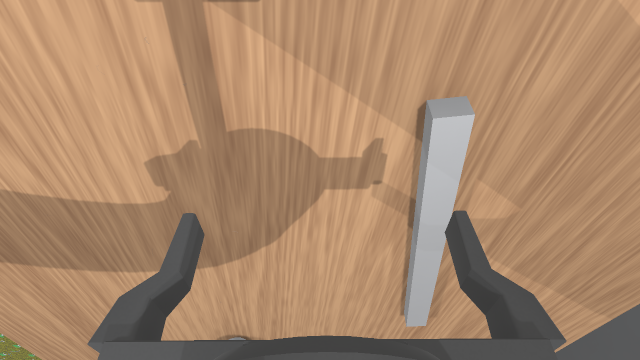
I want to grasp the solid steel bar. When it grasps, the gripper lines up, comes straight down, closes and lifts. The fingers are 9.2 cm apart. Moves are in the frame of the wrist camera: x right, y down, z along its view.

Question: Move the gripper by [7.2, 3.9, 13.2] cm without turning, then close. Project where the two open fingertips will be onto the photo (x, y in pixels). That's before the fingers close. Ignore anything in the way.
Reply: [357, 255] and [483, 254]

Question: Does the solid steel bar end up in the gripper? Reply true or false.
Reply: true

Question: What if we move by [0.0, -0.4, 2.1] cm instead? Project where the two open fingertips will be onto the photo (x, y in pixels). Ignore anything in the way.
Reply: [216, 210] and [431, 208]

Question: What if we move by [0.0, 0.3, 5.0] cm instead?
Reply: [232, 217] and [413, 216]

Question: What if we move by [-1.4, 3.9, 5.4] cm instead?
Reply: [207, 286] and [384, 284]

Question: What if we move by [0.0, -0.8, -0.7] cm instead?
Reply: [193, 203] and [456, 201]
